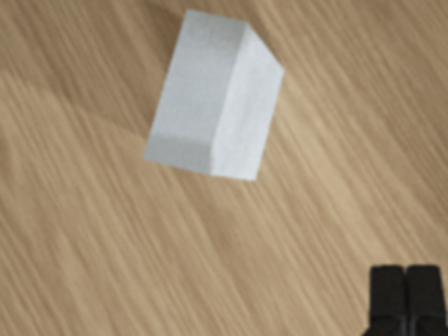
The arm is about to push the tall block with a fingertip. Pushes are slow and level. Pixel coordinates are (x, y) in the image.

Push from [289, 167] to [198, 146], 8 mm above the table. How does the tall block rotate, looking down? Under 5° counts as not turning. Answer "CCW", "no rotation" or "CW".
CW
